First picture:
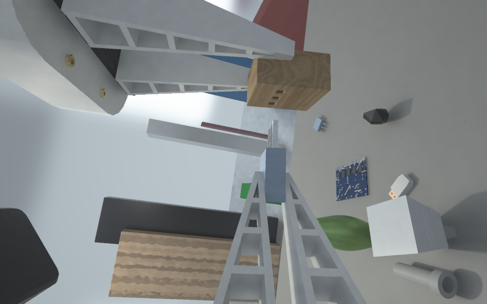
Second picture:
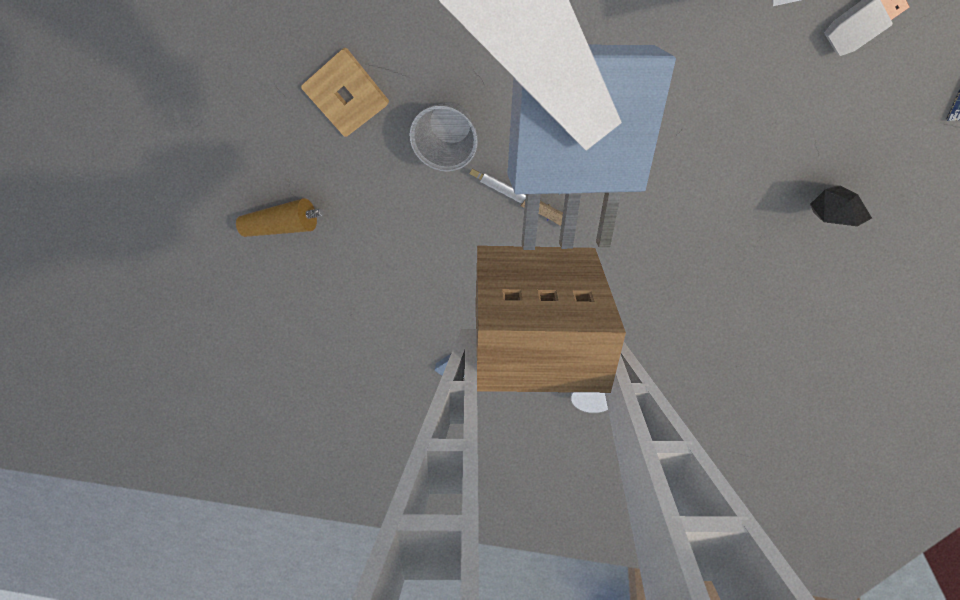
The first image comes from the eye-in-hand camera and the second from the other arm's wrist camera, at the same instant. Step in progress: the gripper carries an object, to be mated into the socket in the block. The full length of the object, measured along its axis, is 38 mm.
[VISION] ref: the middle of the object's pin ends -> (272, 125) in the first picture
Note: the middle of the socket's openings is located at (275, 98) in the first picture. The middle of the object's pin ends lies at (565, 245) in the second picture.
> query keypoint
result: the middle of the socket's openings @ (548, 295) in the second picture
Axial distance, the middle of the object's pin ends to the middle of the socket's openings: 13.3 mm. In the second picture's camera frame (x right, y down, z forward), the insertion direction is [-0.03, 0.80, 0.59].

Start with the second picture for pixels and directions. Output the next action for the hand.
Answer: Twist the object 6° clockwise, as seen from its back end. Shift the object 2 mm left. Then push it straight in.
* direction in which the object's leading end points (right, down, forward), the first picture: [0.04, -0.98, 0.17]
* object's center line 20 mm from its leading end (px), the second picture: (579, 152)
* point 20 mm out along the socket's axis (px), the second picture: (558, 215)
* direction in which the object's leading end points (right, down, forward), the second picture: [-0.03, 0.80, 0.59]
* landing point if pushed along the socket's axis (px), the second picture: (558, 297)
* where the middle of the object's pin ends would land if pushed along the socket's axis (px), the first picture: (273, 99)
